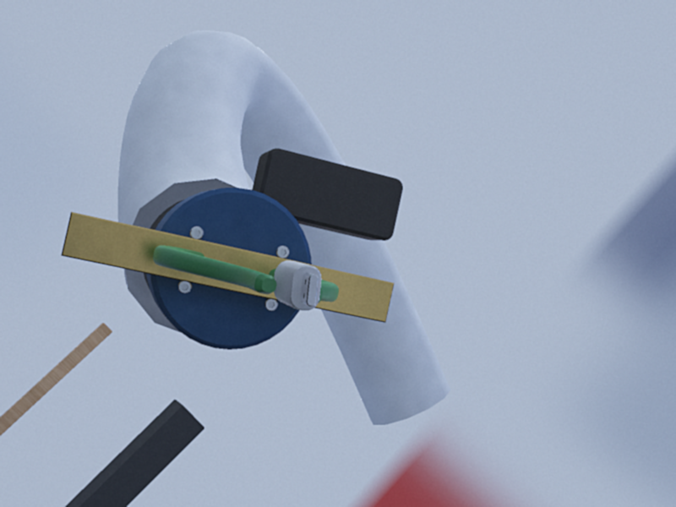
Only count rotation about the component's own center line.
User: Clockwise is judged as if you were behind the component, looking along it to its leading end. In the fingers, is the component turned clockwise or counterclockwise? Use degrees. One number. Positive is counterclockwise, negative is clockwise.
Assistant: -6.4
